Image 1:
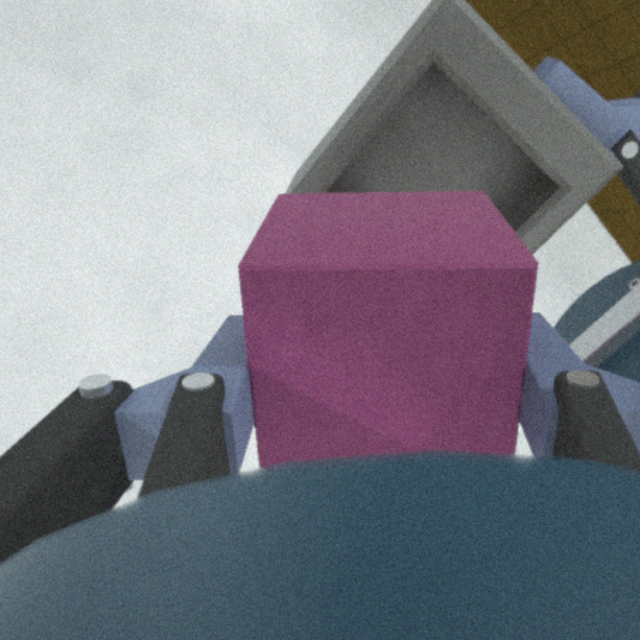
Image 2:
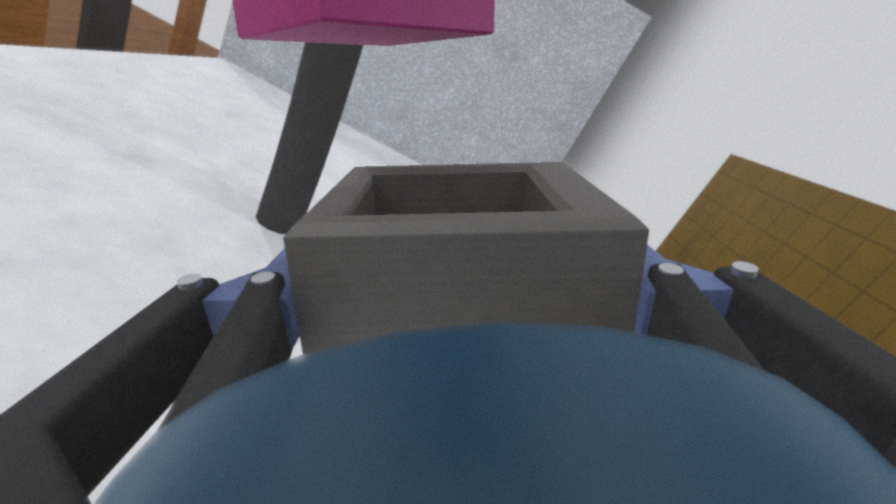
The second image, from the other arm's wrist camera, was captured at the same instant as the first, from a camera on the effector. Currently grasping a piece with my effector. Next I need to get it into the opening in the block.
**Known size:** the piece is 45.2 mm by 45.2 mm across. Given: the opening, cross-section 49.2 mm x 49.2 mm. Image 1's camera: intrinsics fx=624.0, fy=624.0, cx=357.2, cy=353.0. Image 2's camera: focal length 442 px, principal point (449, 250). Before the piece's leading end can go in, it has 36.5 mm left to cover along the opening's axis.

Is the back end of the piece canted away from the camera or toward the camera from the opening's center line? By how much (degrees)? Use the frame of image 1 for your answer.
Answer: 1° toward
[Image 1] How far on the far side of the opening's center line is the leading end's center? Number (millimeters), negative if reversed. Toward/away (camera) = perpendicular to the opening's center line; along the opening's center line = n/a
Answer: 8.4
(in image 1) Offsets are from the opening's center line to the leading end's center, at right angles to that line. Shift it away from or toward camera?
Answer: Toward
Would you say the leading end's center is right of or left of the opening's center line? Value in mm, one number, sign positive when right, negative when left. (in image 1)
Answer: -18.8
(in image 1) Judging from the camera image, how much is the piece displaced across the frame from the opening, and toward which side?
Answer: 18.8 mm toward the left
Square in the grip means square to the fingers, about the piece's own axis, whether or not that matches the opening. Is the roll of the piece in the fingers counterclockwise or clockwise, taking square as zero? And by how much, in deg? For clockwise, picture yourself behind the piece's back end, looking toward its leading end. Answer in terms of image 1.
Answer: 0°
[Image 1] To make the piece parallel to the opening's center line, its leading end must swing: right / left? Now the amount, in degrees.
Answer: 0°
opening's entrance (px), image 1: (436, 198)
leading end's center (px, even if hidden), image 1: (380, 287)
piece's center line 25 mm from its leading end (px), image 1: (382, 331)
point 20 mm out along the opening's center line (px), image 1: (444, 217)
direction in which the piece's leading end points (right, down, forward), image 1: [0.01, -0.45, 0.89]
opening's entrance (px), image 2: (448, 184)
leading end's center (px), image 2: (364, 37)
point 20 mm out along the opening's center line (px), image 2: (447, 106)
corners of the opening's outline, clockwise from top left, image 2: (371, 169), (525, 165), (563, 208), (335, 213)
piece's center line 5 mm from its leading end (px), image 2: (362, 14)
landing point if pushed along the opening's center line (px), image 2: (376, 182)
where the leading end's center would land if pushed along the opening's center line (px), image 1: (378, 241)
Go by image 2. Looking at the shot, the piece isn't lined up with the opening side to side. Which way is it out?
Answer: Left
